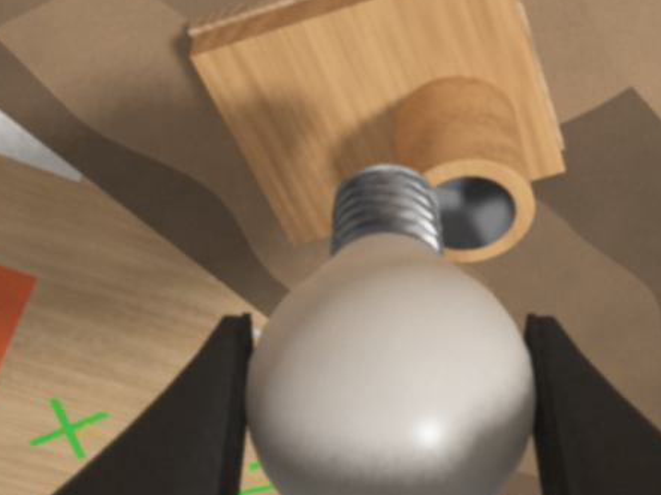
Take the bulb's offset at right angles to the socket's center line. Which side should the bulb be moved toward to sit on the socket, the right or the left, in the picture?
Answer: right
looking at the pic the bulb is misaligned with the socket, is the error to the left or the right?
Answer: to the left
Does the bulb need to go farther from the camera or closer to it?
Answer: Farther from the camera, by 16 mm.
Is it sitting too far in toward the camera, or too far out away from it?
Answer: Too far in toward the camera
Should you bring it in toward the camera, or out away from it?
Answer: Out away from it
